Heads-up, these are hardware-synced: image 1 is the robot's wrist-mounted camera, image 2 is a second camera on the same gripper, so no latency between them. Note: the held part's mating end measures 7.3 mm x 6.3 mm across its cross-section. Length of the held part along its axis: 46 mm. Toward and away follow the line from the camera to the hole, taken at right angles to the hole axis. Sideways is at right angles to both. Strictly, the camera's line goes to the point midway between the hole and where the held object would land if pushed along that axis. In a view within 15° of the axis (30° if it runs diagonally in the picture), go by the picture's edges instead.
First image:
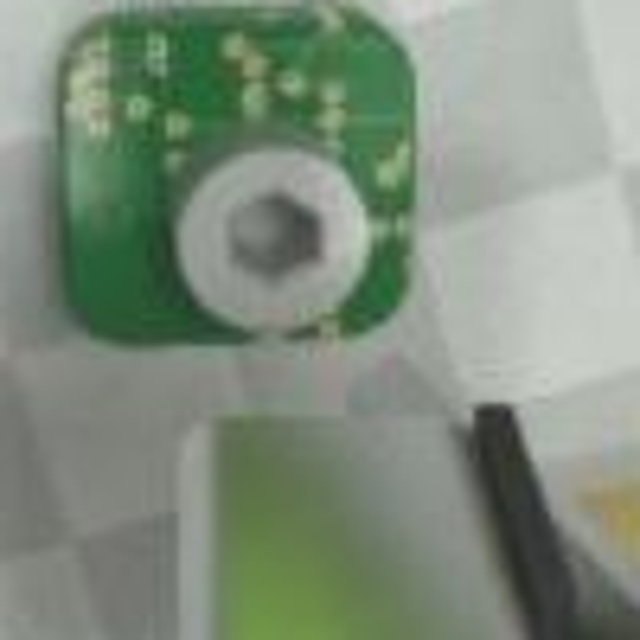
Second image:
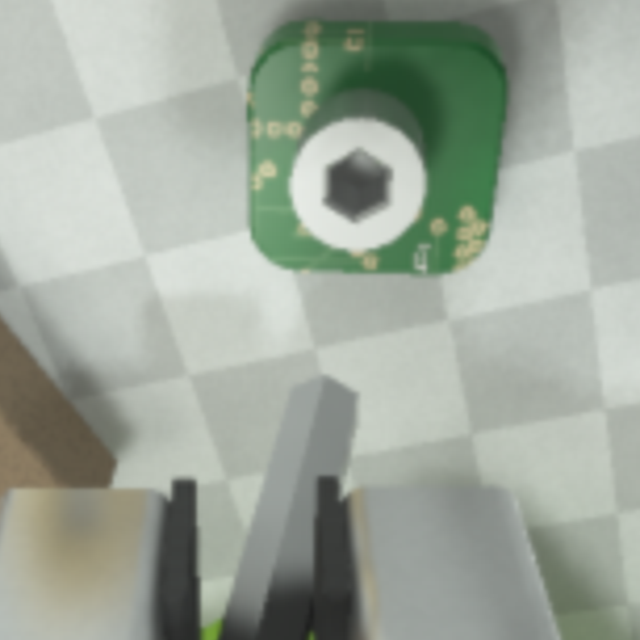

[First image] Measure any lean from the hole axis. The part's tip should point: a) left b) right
b
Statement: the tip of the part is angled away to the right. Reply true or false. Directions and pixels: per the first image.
false
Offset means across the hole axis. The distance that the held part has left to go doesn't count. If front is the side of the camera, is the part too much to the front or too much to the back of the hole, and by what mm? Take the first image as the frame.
Too much to the front, 3.0 mm.
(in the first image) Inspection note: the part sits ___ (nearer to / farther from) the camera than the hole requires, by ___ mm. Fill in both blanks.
Nearer to, 3.0 mm
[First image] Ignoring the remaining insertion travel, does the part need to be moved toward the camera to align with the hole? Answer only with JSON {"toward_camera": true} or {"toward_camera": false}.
{"toward_camera": false}
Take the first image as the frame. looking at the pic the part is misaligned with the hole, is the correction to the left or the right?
to the left
